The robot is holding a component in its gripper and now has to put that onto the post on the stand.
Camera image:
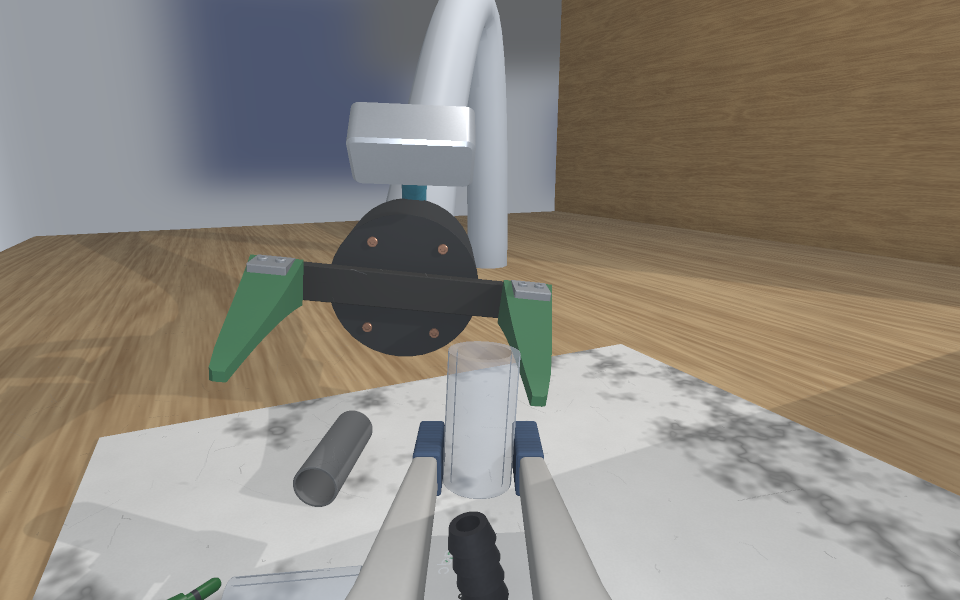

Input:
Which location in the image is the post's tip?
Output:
[467, 523]
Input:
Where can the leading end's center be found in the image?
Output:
[476, 480]
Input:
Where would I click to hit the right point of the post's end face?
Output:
[486, 518]
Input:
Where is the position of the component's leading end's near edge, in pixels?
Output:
[481, 499]
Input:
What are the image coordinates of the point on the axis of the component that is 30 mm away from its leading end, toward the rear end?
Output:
[482, 377]
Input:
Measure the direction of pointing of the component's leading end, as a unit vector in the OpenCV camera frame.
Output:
[-0.06, 0.98, 0.20]
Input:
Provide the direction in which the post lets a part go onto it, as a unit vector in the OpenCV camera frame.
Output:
[0.20, 0.96, 0.21]
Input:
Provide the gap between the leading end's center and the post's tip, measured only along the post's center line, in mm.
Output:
13 mm
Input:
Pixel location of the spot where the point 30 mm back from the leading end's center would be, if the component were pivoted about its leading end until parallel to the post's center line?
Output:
[454, 379]
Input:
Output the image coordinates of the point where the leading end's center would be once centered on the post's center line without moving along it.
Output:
[458, 483]
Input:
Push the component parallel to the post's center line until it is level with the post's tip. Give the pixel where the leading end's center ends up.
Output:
[485, 520]
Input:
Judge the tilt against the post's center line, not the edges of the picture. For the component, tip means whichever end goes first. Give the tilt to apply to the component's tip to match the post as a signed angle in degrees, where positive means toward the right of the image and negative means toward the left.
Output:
+15°
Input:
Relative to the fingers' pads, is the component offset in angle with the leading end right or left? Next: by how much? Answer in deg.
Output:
left, 3 degrees
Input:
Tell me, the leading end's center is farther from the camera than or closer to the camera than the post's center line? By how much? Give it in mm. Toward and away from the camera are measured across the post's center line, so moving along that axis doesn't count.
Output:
closer, 1 mm
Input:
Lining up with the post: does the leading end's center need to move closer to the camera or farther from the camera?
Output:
farther
